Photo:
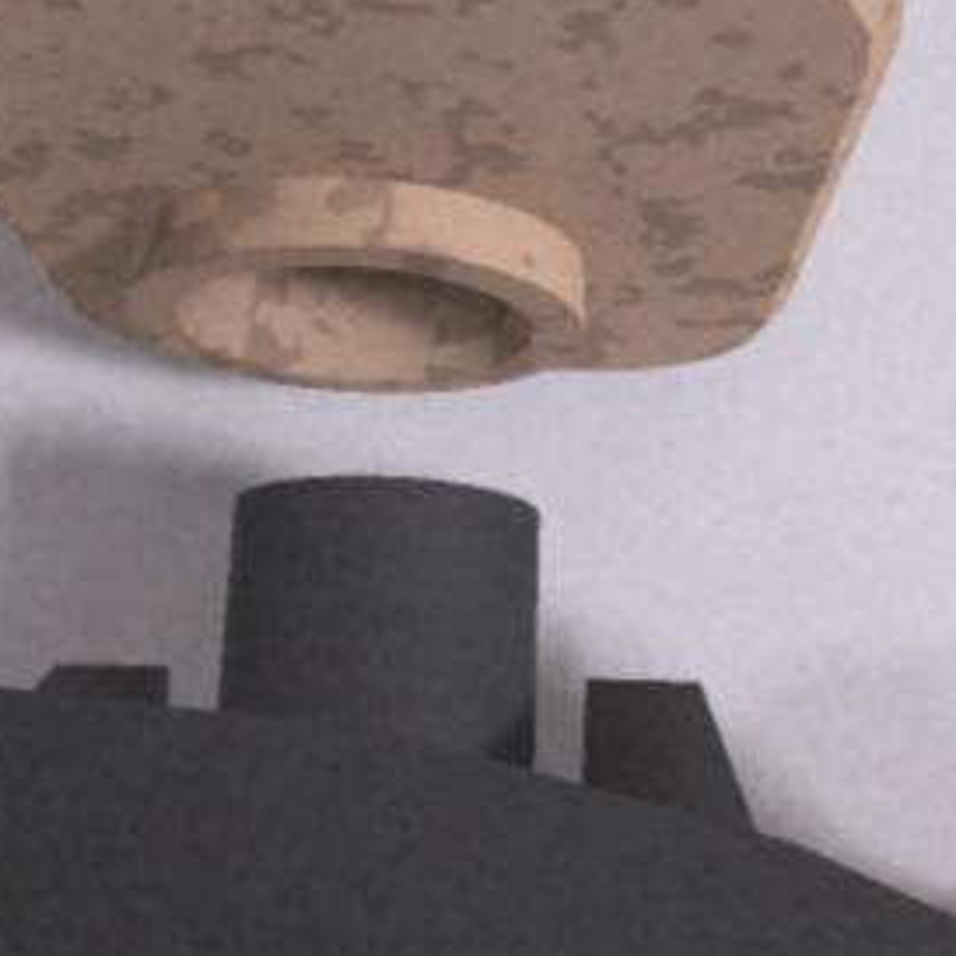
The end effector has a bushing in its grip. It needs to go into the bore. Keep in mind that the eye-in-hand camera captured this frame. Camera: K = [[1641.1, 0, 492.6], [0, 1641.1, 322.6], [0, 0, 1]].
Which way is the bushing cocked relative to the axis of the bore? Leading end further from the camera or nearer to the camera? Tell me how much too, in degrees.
0 degrees
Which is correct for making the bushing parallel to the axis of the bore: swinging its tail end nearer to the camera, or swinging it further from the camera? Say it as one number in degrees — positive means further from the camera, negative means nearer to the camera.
0
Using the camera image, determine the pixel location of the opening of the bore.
(356,329)
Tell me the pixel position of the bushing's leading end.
(388,510)
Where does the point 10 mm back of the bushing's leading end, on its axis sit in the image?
(378,684)
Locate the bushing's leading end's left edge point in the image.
(235,503)
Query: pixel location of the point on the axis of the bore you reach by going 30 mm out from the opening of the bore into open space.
(324,852)
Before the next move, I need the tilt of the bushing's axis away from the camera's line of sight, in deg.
78
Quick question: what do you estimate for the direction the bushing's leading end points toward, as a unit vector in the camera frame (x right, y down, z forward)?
[0.03, -0.95, 0.32]
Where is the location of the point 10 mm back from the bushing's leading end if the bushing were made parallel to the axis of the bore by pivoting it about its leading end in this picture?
(379,684)
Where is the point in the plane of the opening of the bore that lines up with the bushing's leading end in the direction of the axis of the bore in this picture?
(397,334)
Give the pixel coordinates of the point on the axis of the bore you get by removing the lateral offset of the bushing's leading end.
(345,506)
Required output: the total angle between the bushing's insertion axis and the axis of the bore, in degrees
0
